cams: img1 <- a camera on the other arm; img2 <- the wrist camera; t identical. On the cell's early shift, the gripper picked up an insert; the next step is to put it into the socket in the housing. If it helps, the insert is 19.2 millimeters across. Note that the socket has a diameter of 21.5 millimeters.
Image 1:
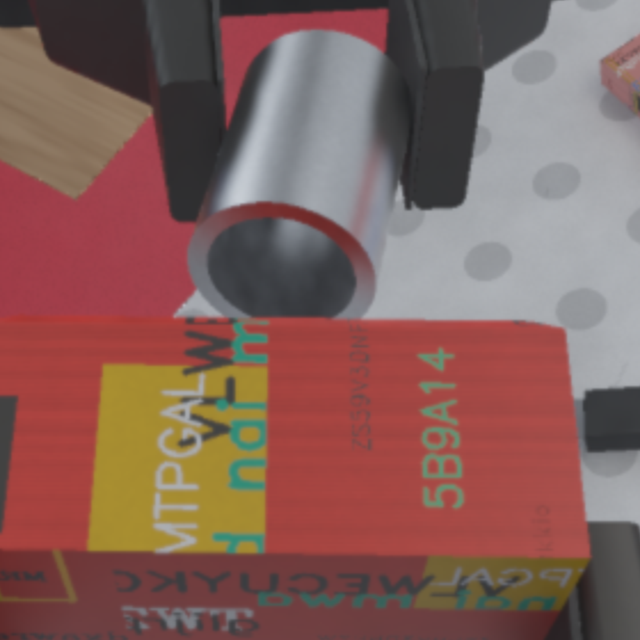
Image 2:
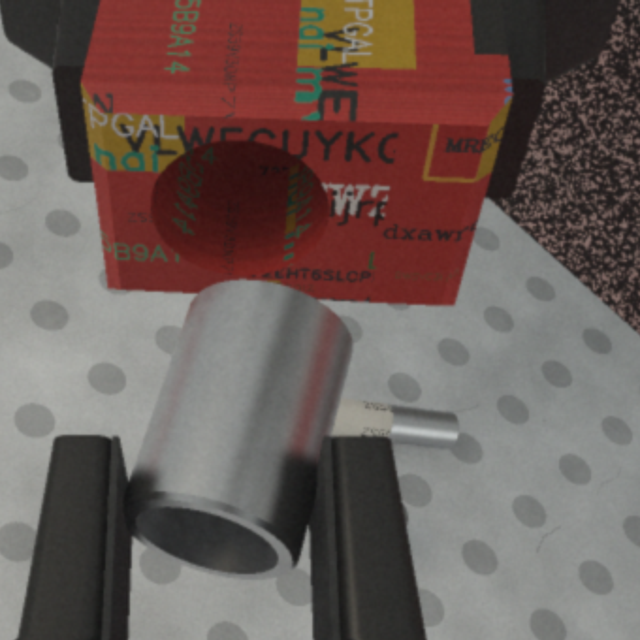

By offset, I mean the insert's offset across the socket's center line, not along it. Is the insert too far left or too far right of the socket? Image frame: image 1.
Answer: left

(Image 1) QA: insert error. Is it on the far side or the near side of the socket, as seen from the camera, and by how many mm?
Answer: Far side, 2.5 mm

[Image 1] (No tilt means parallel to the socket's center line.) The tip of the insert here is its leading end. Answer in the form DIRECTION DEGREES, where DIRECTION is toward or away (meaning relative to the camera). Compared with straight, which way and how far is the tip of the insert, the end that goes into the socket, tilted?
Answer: toward 7.0

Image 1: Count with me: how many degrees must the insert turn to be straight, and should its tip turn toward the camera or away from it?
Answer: 7.0 degrees, away from the camera.

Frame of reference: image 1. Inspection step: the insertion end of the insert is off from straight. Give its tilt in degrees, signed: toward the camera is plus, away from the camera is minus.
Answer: 7.0°

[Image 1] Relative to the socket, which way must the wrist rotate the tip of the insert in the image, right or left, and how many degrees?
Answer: Right, 10.5 degrees

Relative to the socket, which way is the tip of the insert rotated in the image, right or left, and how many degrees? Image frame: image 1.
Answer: Left, 10.5 degrees

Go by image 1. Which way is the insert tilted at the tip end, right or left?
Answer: Left
